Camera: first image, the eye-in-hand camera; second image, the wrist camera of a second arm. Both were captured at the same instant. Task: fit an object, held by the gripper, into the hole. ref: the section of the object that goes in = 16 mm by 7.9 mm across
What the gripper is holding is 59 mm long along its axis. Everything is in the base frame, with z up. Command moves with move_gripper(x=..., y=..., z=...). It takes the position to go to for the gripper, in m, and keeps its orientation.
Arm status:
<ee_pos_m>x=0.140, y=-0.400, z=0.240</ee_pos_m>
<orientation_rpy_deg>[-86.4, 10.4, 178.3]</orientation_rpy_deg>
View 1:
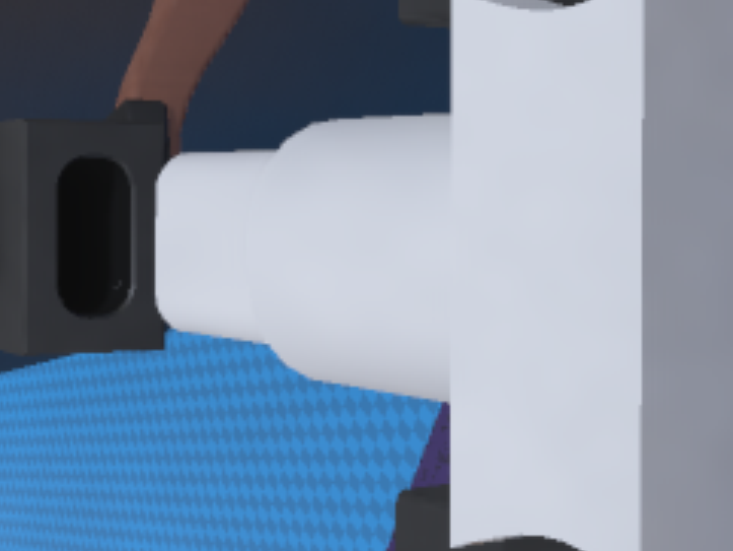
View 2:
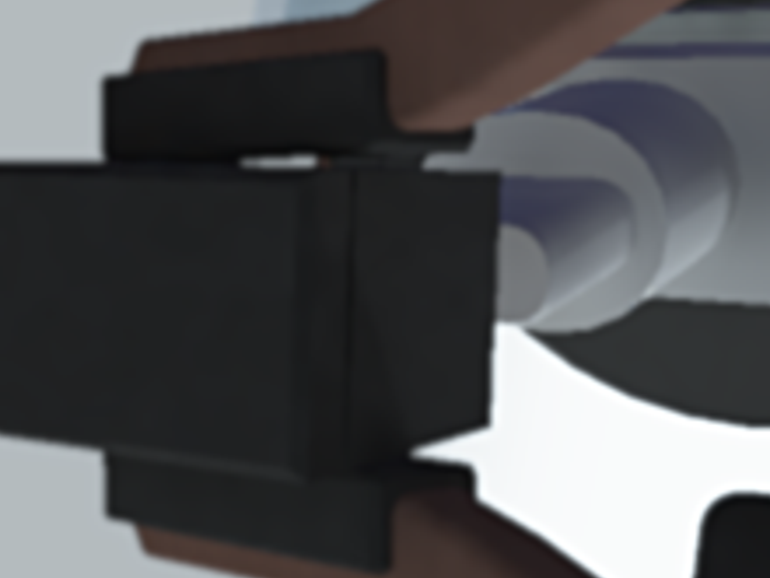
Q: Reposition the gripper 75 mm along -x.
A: move_gripper(x=0.065, y=-0.400, z=0.240)
